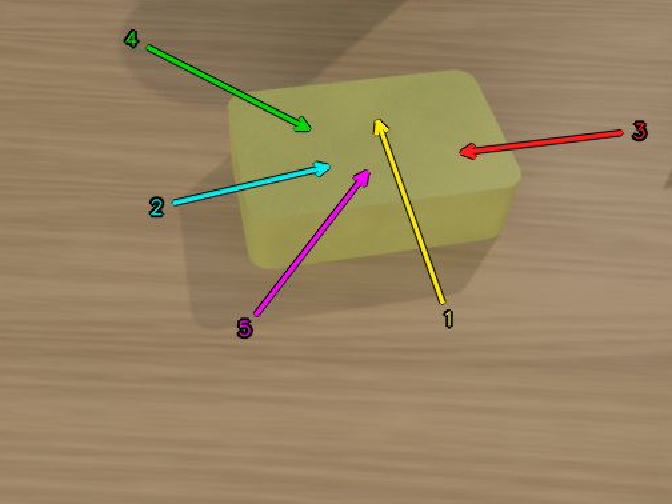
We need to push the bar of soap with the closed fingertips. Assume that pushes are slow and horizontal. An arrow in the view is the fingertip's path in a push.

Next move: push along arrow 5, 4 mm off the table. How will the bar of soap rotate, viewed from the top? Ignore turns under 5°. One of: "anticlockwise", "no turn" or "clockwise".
clockwise
